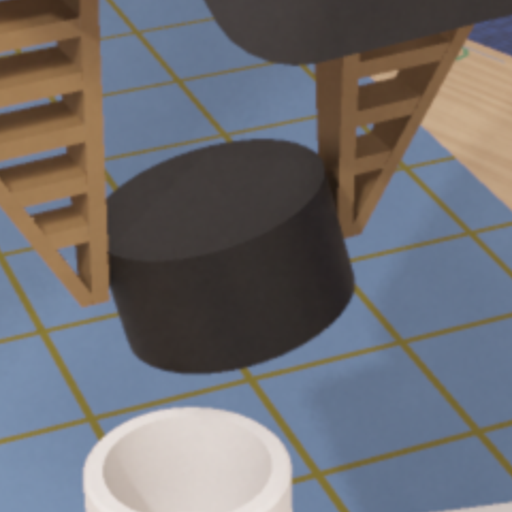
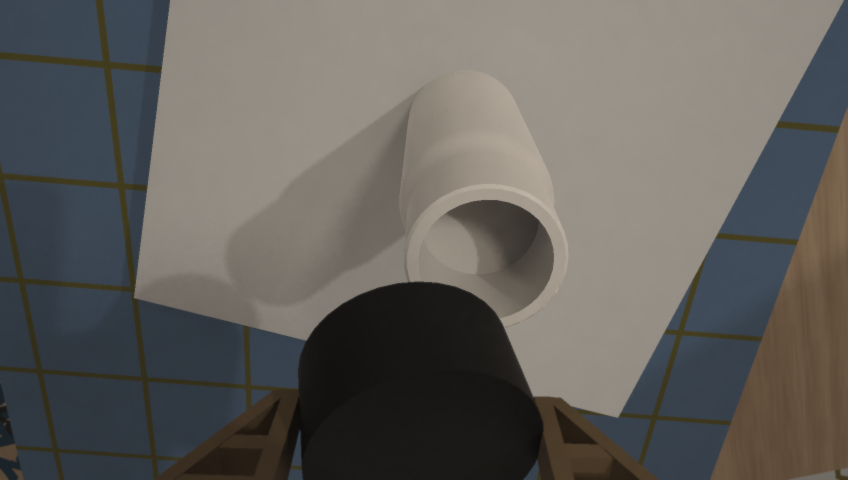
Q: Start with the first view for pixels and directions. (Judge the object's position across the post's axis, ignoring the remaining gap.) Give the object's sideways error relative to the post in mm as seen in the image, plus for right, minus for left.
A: +7.0 mm
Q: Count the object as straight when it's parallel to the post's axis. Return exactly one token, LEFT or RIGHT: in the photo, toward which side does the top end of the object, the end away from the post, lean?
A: LEFT
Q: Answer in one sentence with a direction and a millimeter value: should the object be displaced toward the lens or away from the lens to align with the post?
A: It should be displaced 12.4 mm toward the lens.
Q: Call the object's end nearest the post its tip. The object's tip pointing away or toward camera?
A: toward
